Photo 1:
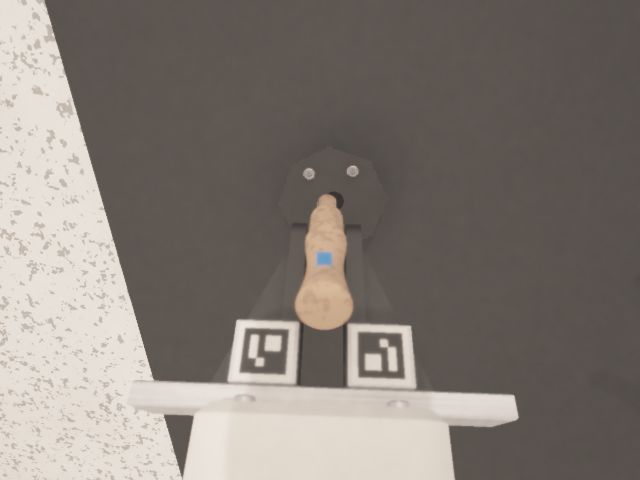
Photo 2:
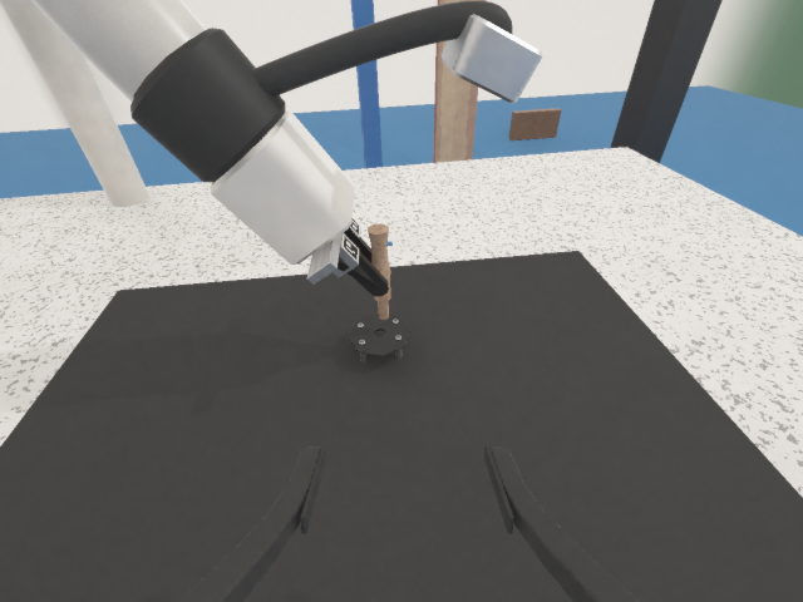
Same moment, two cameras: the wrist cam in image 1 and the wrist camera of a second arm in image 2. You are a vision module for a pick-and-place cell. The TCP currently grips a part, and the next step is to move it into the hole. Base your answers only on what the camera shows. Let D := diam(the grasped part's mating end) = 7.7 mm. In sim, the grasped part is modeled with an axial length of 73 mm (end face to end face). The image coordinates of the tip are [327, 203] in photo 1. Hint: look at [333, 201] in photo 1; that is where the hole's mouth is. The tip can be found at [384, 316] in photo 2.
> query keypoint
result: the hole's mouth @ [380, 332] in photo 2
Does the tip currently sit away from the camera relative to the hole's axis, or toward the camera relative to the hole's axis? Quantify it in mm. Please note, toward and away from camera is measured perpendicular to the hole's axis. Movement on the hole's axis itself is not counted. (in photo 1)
Toward, 4 mm
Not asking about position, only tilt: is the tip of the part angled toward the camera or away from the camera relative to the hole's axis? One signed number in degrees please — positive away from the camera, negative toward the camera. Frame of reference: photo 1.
0
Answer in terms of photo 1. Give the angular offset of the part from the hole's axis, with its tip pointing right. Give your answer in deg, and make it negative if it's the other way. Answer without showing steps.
-1
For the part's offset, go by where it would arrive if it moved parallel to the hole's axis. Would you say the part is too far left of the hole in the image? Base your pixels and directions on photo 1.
Yes
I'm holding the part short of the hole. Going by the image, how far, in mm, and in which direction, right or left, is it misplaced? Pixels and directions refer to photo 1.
3 mm, left
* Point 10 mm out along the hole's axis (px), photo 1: [333, 208]
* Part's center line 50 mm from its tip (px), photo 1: [325, 260]
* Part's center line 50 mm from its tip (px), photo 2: [380, 260]
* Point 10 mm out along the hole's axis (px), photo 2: [379, 322]
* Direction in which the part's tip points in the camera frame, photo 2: [0.02, 0.77, 0.63]
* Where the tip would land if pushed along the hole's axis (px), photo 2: [385, 330]
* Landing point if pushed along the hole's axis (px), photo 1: [327, 192]
